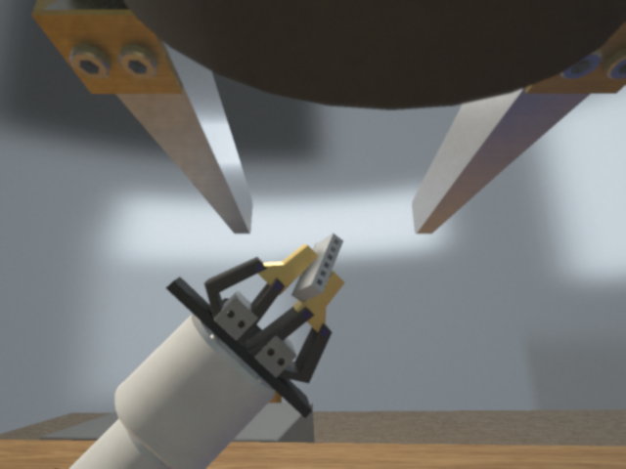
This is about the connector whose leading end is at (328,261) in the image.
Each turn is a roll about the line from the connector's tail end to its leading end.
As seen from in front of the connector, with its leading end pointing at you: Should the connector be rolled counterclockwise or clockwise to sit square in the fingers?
clockwise
